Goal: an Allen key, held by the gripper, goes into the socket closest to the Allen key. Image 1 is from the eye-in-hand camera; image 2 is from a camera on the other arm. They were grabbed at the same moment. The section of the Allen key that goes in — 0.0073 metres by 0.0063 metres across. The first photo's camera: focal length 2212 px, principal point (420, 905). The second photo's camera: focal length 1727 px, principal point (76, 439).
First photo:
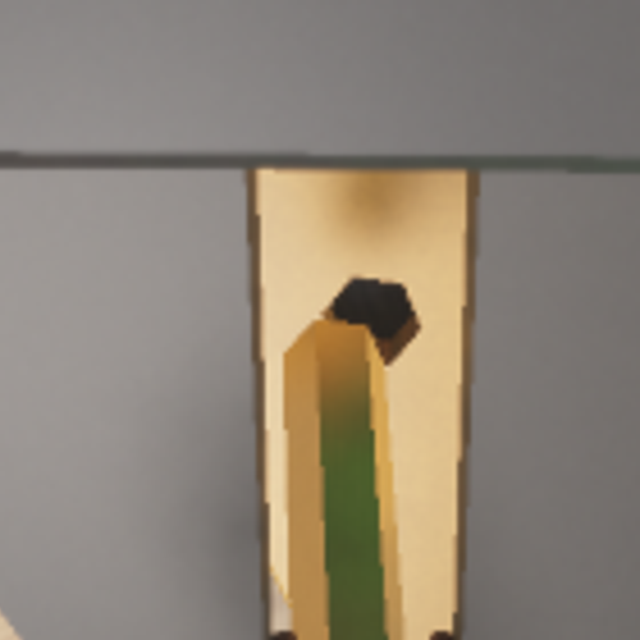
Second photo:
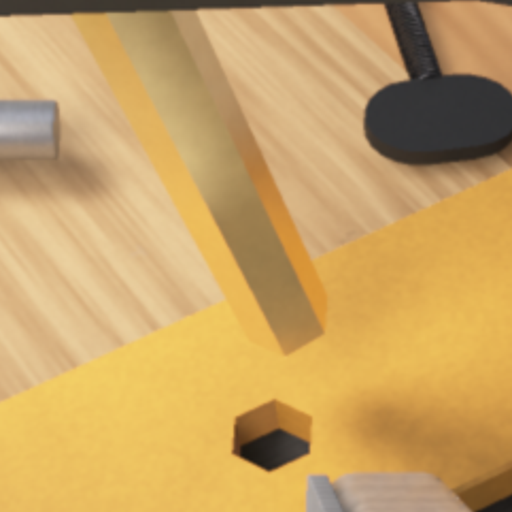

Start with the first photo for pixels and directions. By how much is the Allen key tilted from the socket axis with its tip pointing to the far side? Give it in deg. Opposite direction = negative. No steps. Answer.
-11
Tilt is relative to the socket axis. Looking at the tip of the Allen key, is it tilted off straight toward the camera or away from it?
Toward
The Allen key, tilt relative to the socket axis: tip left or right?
left
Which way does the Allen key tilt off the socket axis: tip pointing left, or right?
left
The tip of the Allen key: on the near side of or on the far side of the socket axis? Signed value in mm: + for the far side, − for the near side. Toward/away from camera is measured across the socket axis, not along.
-3
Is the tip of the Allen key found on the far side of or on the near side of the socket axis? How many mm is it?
3 mm to the near side
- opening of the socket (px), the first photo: (371, 321)
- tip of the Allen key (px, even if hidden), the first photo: (333, 356)
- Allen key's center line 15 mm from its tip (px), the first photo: (340, 494)
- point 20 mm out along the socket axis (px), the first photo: (368, 445)
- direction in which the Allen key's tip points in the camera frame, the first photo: [-0.06, -0.77, 0.63]
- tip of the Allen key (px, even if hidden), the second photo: (289, 321)
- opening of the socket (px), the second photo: (272, 435)
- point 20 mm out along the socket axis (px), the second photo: (247, 286)
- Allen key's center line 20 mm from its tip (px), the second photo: (213, 170)
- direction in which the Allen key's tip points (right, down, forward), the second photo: [0.37, 0.49, 0.79]
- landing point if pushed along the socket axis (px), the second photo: (301, 407)
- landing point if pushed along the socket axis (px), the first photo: (337, 286)
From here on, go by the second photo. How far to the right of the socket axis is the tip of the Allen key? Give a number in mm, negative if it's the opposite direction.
3
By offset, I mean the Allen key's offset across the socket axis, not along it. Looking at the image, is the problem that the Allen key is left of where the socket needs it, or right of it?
It's right of it.
